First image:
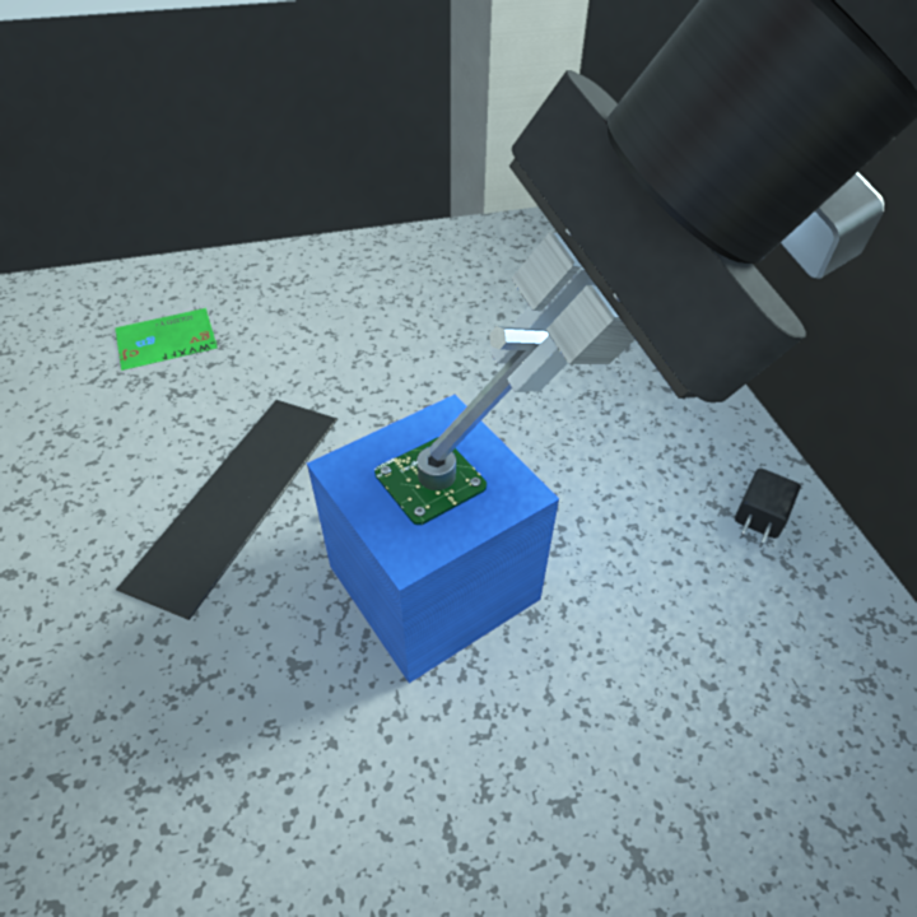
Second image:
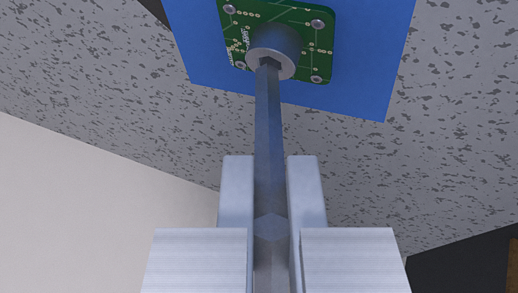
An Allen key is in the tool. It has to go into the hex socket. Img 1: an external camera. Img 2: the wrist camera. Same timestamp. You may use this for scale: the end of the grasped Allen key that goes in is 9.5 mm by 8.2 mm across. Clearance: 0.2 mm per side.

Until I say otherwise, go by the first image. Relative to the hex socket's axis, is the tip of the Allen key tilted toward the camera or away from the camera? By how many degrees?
0°
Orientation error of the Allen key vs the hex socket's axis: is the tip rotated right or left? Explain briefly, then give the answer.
Tip at (436, 454)
50 mm back along its center line: (495, 390)
If it were straight, that would be at (434, 378)
The difference has a component of 61.1 px right
At about 2.22 px/mm, that's 61.1 / 2.22 = 27.5 mm
Its tail end leans asin(27.5 / 50) = 33° that way, so its tip points left
=> left
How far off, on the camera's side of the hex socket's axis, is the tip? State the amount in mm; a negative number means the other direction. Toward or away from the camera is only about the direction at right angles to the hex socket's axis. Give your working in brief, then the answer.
The first image: tip at (436, 454), hex socket at (436, 459)
The second image: tip at (266, 74), hex socket at (269, 65)
Let g be the gap along the axis, d the offset away from the first image's camera, and s the offset to the right in the first image
s ≈ 0.1 mm
In the first image it looks 2.8 mm out along the axis: 0.67 g + 0.75 d = 2.8
In the second image it looks 3.4 mm out along the axis: 0.84 g - 0.17 d - 0.52 s = 3.4
Solving: g = 4.1 mm, d = 0.1 mm
=> -0.1
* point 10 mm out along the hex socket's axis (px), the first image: (436, 446)
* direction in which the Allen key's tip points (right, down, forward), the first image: [-0.56, 0.57, 0.60]
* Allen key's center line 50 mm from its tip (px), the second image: (268, 154)
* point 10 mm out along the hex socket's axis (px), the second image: (262, 87)
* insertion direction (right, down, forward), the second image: [0.28, -0.86, 0.42]
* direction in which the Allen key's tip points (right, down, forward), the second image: [0.00, -0.57, 0.82]
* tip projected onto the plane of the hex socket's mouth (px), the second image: (269, 65)
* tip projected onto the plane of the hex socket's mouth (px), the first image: (436, 459)
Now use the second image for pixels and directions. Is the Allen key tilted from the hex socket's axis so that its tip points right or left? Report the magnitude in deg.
left, 9°
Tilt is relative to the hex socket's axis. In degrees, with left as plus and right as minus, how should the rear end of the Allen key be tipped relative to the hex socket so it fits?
+9°
